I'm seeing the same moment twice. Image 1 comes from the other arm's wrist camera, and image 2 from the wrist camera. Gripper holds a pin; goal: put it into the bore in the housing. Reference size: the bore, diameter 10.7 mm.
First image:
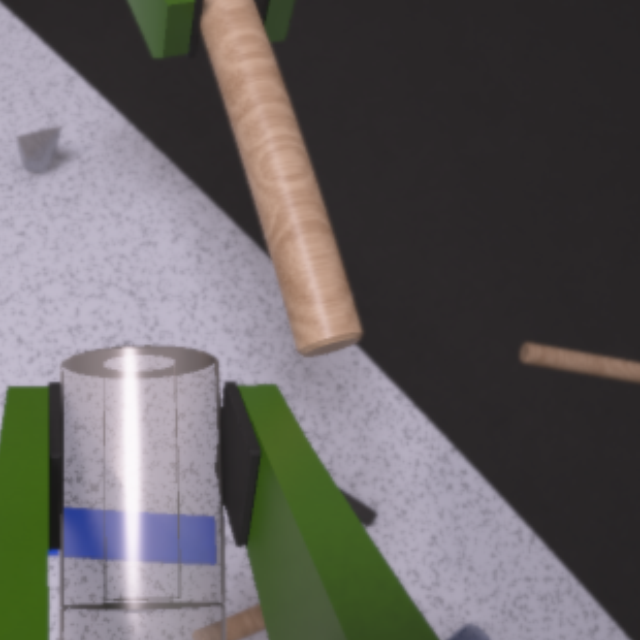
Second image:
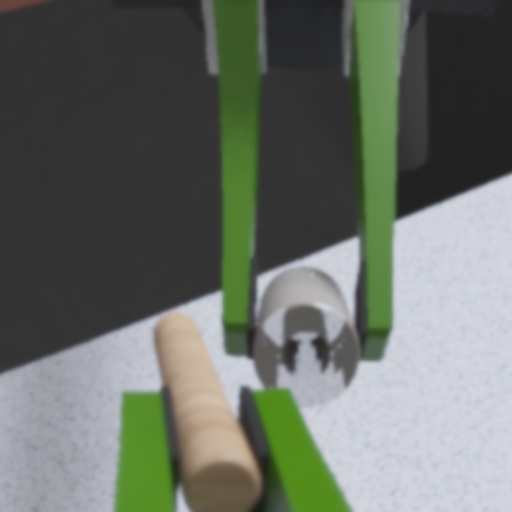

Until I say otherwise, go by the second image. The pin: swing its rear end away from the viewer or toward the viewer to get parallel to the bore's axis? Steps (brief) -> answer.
If it were straight, the pin would be seen about 16° from end-on
It's seen about 15° from end-on
Its rear end leans 16 - 15 = 1° toward the viewer, so its tip points away from the viewer
Answer: away
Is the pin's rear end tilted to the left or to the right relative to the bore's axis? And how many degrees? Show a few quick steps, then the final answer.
Tip at (175, 334)
50 mm back along its center line: (198, 410)
If it were straight, that would be at (136, 409)
The difference has a component of 60.2 px to the right
At about 6.2 px/mm, that's 60.2 / 6.2 = 9.7 mm
Its rear end leans asin(9.7 / 50) = 11° that way, so its tip points to the left
Answer: right, 11 degrees
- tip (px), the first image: (331, 348)
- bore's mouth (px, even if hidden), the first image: (139, 363)
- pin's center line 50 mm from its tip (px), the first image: (242, 57)
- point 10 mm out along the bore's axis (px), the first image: (137, 298)
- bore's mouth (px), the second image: (306, 356)
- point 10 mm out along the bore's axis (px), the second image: (307, 369)
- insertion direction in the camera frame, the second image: [0.21, -0.16, 0.97]
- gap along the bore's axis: 1.0 mm
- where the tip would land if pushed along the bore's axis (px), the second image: (176, 333)
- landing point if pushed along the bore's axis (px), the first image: (331, 354)
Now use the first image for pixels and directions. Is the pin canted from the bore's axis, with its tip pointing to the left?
no
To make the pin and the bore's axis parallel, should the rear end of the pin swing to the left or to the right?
right
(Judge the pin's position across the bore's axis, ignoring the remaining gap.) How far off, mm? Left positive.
-28.6 mm
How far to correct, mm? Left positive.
28.6 mm
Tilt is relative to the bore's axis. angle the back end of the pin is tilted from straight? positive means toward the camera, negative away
+3°
